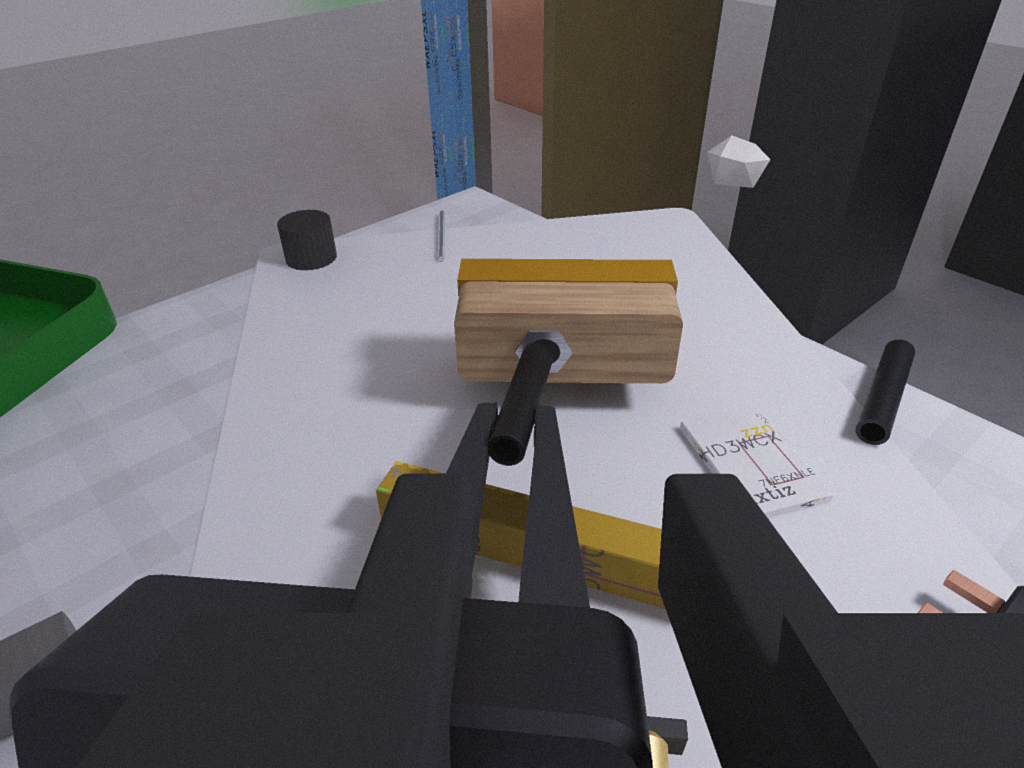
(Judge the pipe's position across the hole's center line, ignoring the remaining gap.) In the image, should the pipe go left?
No
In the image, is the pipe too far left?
Yes
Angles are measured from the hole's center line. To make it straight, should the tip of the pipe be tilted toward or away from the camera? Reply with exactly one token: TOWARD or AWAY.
TOWARD
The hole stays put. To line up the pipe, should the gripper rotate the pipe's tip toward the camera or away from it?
Rotate the tip 8° toward the camera.
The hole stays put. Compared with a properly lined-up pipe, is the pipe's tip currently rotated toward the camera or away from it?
The tip is rotated 8° away from the camera.
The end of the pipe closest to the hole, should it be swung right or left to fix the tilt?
It should be swung left.
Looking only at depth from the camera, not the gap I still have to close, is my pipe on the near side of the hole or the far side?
It's on the far side.
